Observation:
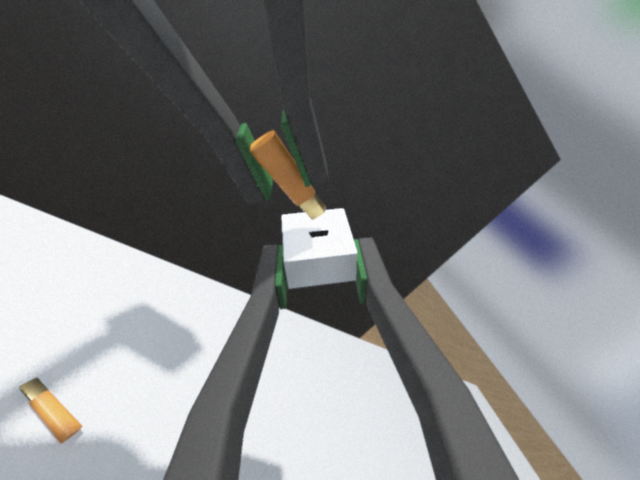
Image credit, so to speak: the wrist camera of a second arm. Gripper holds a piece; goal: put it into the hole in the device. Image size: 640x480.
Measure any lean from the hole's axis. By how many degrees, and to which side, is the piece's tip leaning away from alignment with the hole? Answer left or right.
27.7 degrees, right
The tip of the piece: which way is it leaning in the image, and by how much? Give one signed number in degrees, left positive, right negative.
-27.7°
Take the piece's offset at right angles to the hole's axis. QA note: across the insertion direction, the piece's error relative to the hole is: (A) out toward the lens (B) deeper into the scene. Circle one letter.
B
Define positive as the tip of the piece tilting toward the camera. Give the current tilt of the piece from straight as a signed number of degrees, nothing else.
-3.1
